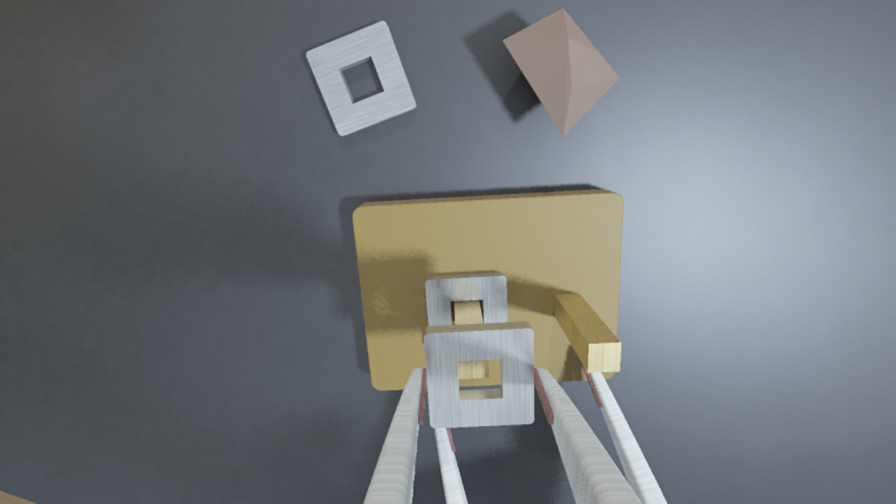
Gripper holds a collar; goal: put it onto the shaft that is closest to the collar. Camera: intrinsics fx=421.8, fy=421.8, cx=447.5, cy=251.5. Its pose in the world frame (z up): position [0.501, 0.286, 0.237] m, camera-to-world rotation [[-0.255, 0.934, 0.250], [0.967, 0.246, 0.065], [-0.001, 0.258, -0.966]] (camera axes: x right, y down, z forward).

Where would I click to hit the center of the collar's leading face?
(479, 370)
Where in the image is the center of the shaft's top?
(472, 364)
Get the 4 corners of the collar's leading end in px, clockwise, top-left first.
(424, 326), (530, 320), (531, 412), (431, 417)
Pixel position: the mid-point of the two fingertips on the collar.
(479, 372)
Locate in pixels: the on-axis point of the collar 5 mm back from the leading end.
(480, 377)
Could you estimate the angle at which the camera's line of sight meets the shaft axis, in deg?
30°
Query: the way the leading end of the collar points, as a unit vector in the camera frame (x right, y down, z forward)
[0.00, -0.26, 0.97]
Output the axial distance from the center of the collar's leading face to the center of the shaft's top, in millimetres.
2.9 mm
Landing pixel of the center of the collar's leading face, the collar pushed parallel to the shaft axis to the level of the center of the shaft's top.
(478, 367)
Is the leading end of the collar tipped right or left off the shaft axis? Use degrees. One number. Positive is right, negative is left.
0
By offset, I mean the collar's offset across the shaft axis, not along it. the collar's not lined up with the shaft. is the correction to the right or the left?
to the left
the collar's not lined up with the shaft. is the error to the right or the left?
to the right
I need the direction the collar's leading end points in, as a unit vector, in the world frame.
[0.00, 0.00, -1.00]
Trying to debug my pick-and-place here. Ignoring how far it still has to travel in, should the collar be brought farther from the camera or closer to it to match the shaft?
Closer
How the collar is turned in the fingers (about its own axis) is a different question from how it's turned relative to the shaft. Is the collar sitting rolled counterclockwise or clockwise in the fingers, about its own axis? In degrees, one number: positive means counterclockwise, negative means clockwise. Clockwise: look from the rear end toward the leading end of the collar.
3
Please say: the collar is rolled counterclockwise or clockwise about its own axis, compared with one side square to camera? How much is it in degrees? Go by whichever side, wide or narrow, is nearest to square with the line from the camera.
clockwise, 5°
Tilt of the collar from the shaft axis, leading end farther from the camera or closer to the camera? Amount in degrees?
0°
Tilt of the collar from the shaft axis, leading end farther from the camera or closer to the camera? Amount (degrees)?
0°
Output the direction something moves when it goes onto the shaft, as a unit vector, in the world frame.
[0.00, 0.00, -1.00]
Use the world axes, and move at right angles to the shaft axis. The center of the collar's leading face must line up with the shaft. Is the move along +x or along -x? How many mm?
-x, 0.6 mm
